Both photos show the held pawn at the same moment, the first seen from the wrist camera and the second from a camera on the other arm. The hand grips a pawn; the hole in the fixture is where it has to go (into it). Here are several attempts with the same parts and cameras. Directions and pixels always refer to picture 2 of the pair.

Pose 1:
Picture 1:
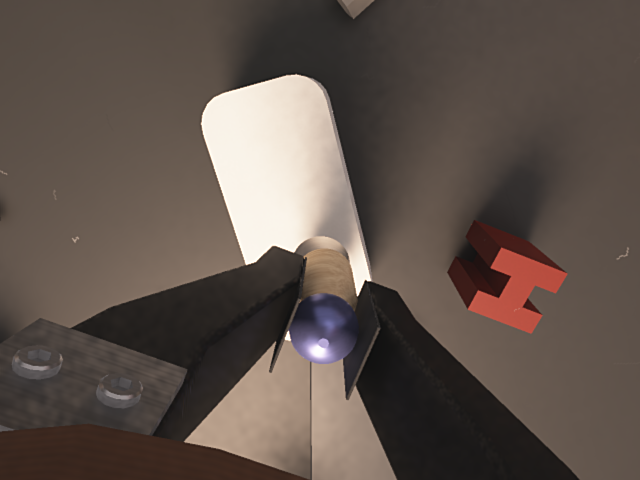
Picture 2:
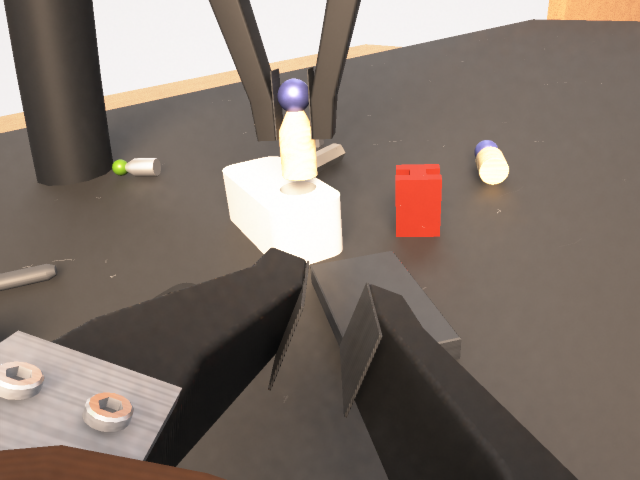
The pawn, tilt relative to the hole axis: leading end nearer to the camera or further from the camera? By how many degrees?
nearer, 5°
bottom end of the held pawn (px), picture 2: [299, 176]
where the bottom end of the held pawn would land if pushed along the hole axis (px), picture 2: [301, 188]
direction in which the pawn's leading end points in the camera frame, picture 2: [0.05, 0.92, 0.38]

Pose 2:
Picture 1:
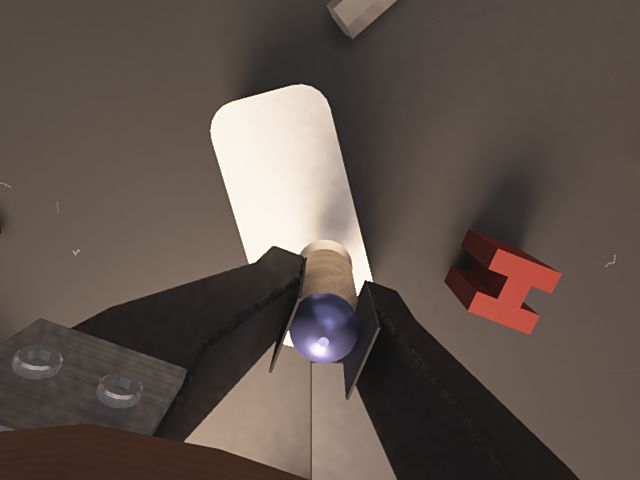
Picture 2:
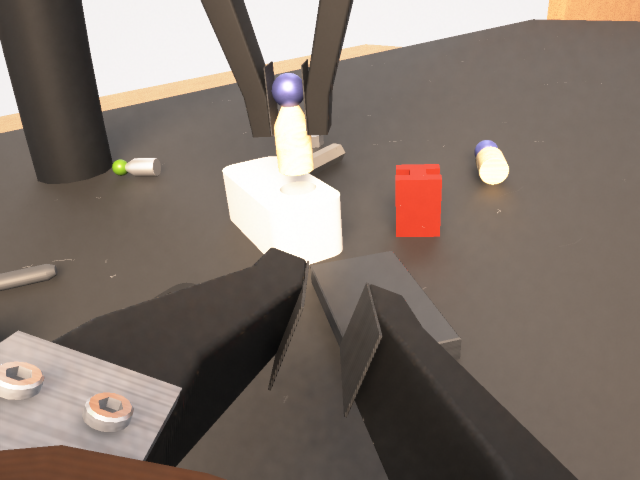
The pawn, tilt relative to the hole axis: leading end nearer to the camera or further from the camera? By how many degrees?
0°
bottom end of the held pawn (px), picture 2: [296, 170]
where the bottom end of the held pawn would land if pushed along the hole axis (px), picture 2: [298, 188]
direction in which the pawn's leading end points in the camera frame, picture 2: [0.07, 0.88, 0.46]

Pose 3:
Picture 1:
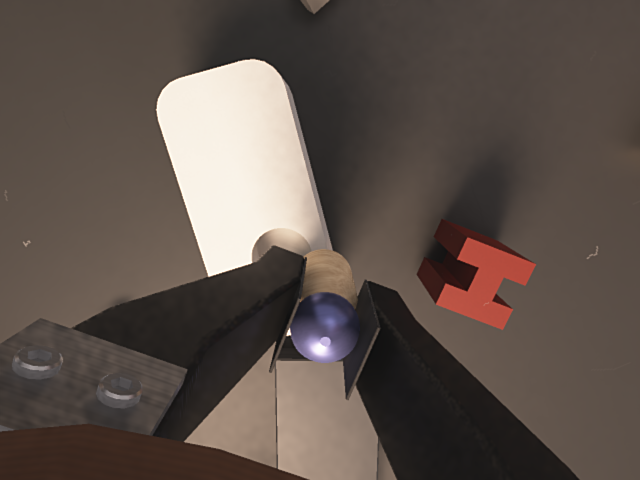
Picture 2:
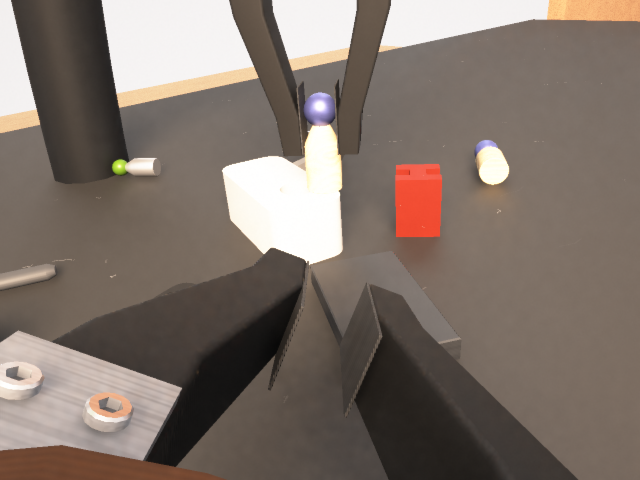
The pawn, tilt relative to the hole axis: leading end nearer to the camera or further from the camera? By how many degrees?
0°
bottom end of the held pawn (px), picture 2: [324, 187]
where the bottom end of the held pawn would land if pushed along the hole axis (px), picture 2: [324, 188]
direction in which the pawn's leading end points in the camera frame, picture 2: [0.06, 0.89, 0.45]

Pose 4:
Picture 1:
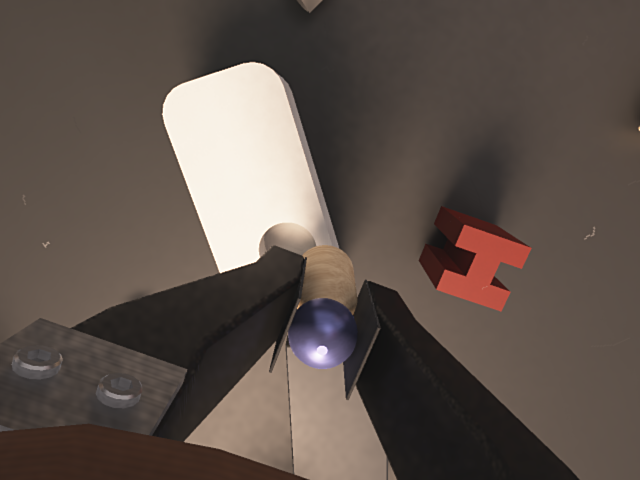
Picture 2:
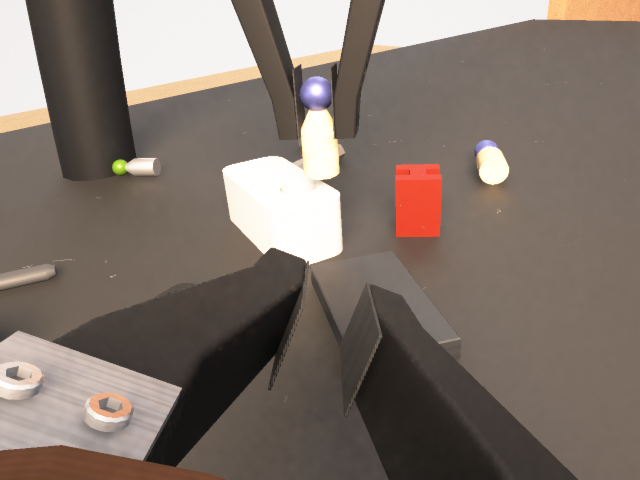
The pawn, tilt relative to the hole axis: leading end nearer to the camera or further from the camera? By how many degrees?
further, 2°
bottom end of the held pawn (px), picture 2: [321, 173]
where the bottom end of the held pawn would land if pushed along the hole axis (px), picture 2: [322, 187]
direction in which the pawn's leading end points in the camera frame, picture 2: [0.06, 0.87, 0.49]
